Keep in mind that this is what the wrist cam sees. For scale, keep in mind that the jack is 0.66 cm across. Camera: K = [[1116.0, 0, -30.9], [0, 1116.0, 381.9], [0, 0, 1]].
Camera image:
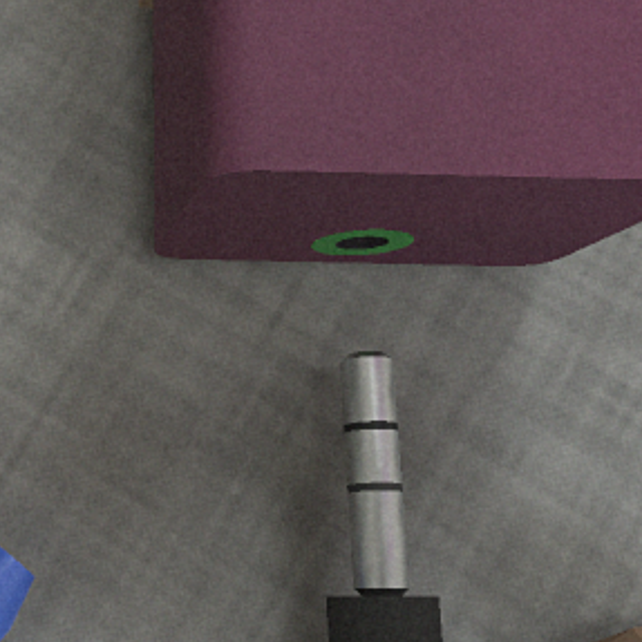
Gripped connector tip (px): (365, 354)
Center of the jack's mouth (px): (361, 242)
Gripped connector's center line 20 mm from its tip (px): (376, 513)
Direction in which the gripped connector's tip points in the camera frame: [0.00, -0.98, 0.20]
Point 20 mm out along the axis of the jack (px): (367, 397)
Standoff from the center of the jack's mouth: 14.5 mm
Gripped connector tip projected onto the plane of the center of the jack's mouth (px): (361, 243)
